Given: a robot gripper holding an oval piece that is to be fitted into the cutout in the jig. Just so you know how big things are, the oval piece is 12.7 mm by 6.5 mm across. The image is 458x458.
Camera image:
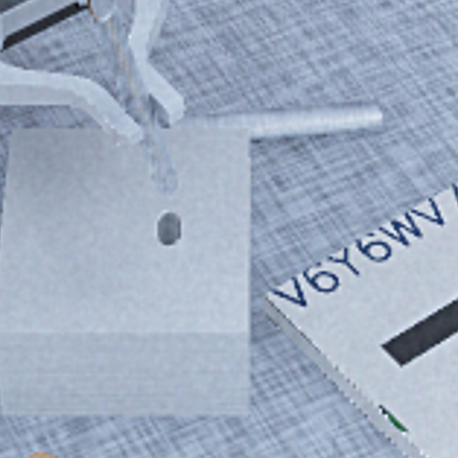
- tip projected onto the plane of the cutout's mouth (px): (170, 254)
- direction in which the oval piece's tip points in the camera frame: [0.18, 0.58, 0.79]
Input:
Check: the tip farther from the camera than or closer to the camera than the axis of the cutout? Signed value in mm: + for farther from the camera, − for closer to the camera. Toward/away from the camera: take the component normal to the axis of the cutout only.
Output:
-10.3
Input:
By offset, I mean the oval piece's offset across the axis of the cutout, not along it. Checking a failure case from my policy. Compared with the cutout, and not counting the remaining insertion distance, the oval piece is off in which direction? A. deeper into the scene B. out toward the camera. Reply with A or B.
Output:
B
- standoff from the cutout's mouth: 30.2 mm
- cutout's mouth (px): (169, 227)
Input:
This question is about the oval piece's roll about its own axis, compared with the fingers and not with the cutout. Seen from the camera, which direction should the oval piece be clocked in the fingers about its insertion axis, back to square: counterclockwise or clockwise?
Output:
counterclockwise
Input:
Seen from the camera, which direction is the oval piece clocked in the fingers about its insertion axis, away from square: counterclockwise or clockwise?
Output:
clockwise
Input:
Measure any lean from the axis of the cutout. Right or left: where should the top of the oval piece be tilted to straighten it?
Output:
right
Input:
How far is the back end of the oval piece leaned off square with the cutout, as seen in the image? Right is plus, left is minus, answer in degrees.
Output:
-11°
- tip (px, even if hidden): (165, 180)
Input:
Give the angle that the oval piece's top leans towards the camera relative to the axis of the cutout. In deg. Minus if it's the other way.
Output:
3
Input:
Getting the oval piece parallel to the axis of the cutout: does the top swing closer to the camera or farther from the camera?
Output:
farther
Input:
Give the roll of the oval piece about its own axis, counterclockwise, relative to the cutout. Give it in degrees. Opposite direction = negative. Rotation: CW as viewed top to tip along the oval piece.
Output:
12
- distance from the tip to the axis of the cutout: 10.3 mm
